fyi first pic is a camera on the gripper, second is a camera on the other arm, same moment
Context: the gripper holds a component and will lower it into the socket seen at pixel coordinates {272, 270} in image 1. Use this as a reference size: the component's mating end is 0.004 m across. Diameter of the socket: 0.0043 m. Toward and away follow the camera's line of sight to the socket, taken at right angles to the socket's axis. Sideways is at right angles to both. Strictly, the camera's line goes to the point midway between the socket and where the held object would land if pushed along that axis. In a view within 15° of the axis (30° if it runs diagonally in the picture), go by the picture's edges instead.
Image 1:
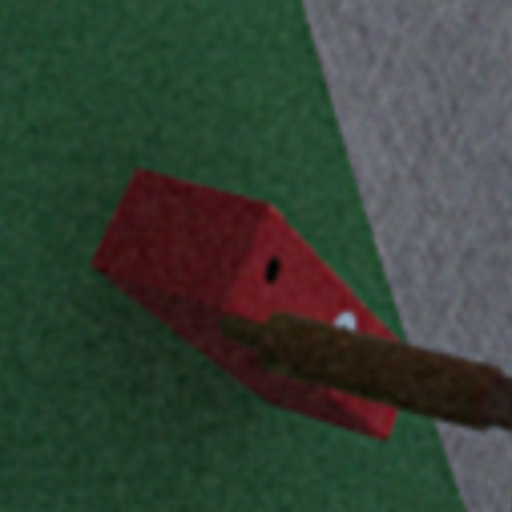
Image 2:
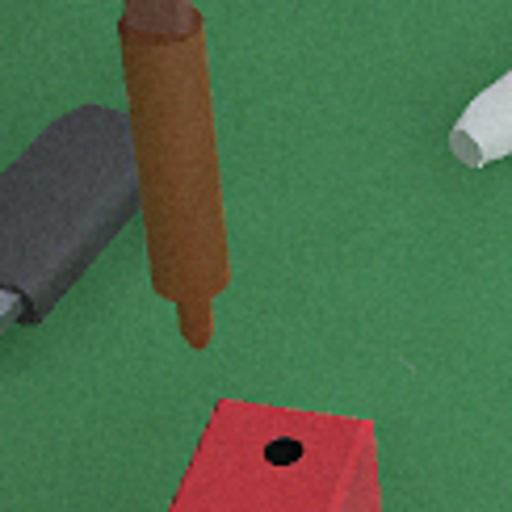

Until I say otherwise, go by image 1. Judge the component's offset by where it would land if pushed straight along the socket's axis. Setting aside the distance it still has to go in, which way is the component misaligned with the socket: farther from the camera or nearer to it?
Nearer
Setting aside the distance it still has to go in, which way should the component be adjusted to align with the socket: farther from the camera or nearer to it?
Farther
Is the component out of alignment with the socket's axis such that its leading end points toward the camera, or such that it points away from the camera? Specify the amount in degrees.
3 degrees away
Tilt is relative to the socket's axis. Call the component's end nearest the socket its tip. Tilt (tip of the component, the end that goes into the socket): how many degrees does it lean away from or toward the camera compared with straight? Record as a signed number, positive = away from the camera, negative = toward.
3°
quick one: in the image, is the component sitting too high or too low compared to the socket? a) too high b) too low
b
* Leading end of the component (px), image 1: (222,324)
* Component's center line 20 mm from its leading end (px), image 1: (336,358)
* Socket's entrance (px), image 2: (283,451)
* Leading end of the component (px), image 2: (198,344)
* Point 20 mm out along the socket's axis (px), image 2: (267,319)
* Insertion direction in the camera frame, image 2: [0.02, 0.76, 0.65]
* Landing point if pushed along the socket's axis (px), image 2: (201,363)
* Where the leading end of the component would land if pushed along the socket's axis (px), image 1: (205,318)
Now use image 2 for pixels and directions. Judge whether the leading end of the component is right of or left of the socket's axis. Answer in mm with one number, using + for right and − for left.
-7.7
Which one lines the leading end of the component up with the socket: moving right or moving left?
Right
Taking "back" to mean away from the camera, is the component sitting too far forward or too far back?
too far back
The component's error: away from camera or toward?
Away from the camera.
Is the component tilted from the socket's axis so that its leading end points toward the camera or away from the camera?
Toward
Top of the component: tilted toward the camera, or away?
Away
